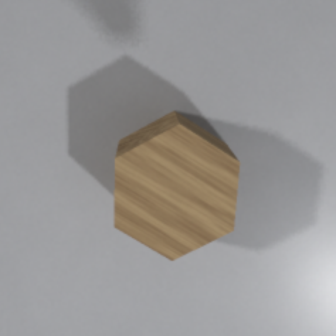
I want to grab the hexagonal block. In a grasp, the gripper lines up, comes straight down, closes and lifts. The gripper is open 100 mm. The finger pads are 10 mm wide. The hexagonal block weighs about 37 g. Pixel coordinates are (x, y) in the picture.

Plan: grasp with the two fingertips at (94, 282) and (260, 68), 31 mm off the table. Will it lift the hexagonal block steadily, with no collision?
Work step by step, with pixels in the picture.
Way in: clear.
The fingers overlap it by 6 mm from their tips.
Width at the pads: 44 mm
Once gripped, the pads press on it head-on.
Weight: about 37 g
Center of mass: (173, 183), 3 mm horizontally from the middle of where it's gripped
The pads can hold that.
Answer: Yes
